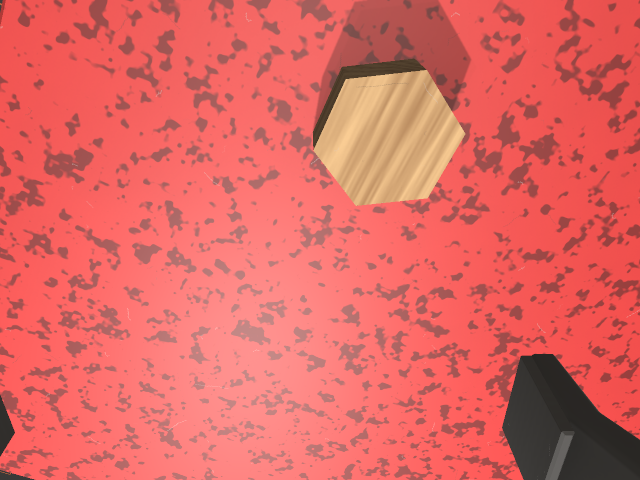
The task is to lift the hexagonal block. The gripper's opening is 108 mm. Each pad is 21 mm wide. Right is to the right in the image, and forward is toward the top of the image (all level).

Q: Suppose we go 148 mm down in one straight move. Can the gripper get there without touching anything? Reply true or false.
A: false
